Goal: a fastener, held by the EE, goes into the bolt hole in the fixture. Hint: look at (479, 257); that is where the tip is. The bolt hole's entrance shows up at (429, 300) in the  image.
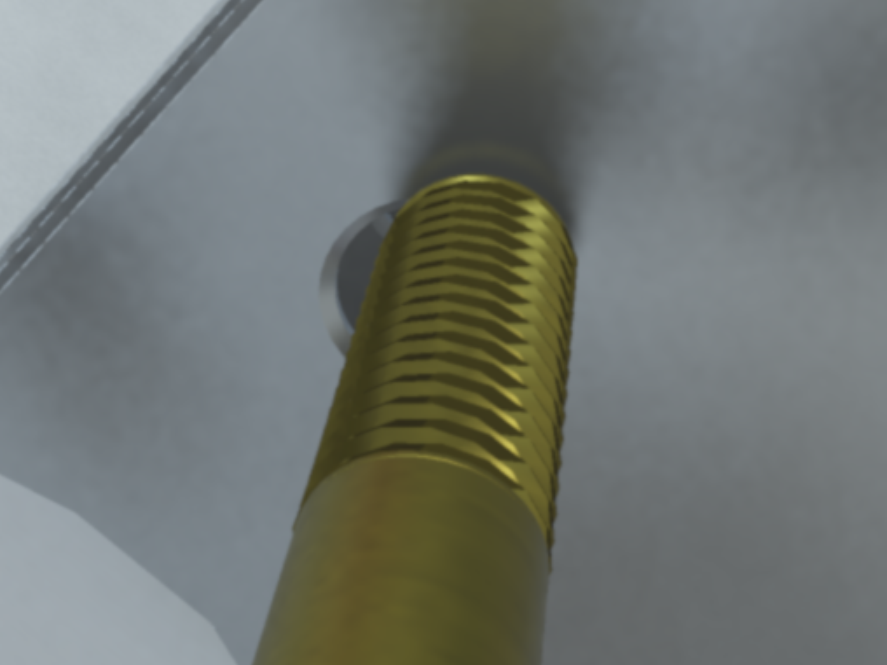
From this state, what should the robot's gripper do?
Tilt the fastener's tail end 3 degrees towards the camera, pivoting on its tip. Move the fastener 0.26 cm left and 0.42 cm away from the camera. Then slide it straight in.
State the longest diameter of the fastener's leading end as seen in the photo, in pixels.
190 px
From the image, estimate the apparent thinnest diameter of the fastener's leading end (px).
165 px
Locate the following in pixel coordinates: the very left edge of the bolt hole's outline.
(333, 283)
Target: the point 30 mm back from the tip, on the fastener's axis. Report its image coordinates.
(417, 572)
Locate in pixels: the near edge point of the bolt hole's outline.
(444, 212)
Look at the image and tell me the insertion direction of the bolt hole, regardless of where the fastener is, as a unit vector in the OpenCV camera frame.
[0.14, -0.41, 0.90]
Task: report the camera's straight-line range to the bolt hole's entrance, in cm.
10.3 cm
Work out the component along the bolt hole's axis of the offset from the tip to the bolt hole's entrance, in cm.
0.14 cm
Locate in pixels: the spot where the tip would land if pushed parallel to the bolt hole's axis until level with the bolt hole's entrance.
(481, 247)
